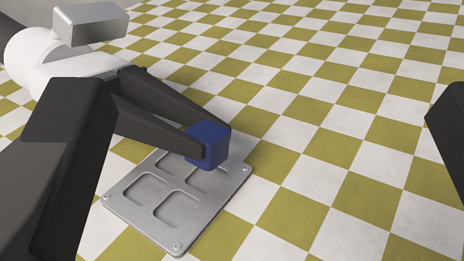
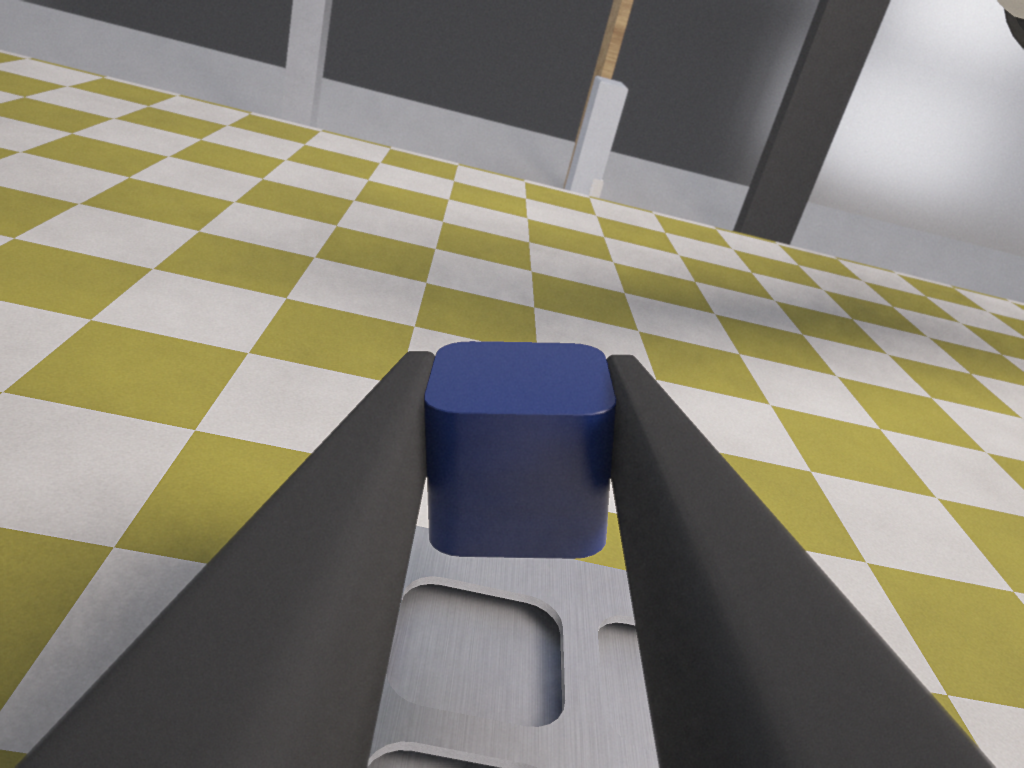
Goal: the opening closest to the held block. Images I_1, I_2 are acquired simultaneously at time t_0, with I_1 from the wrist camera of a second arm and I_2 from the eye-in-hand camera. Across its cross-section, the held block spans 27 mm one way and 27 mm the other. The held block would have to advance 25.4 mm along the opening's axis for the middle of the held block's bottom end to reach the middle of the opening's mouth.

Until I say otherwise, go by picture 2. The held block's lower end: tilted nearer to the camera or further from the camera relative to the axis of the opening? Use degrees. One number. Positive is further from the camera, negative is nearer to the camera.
-1
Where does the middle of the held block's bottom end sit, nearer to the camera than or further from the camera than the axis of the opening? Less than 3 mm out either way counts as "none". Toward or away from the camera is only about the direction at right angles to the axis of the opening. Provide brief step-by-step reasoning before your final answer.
Picture 2: lower end at (518, 507), opening at (480, 644)
Picture 1: lower end at (206, 157), opening at (206, 176)
Let g be the gap along the axis, d the offset away from picture 2's camera, and s the offset to the right in picture 2
s ≈ -0.6 mm
In picture 2 it looks 21.8 mm out along the axis: 0.72 g + 0.7 d = 21.8
In picture 1 it looks 14.0 mm out along the axis: 0.67 g - 0.62 d - 0.4 s = 14.0
Solving: g = 25.3 mm, d = 5.1 mm
Answer: further
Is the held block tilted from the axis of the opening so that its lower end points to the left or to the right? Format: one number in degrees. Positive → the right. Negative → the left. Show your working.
Lower end at (518, 507)
20 mm back along its center line: (520, 395)
If it were straight, that would be at (549, 402)
The difference has a component of 30.5 px to the left
At about 6.61 px/mm, that's 30.5 / 6.61 = 4.6 mm
Its tail end leans asin(4.6 / 20) = 13° that way, so its lower end points to the right
Answer: +13
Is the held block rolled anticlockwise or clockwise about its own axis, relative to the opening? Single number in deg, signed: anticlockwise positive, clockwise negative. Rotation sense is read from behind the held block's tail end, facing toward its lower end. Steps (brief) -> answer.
Across its lower end, its midline runs from (434, 506) to (601, 509)
Matched to the opening, that would run from (434, 505) to (601, 509)
So it's rolled about 1° anticlockwise
Answer: +1
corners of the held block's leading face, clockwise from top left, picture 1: (181, 158), (203, 143), (230, 156), (209, 173)
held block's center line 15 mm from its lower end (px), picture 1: (207, 141)
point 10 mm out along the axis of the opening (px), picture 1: (204, 168)
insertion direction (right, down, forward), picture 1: [0.09, 0.76, 0.64]
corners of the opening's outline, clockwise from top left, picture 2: (408, 570), (562, 602), (566, 734), (379, 697)
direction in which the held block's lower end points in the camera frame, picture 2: [-0.02, 0.92, 0.40]
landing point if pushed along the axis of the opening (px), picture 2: (483, 622)
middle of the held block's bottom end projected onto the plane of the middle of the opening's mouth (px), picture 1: (210, 179)
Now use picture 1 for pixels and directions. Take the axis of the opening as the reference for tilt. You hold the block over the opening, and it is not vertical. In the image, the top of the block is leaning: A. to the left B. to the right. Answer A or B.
B
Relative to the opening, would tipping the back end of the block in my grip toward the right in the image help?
No
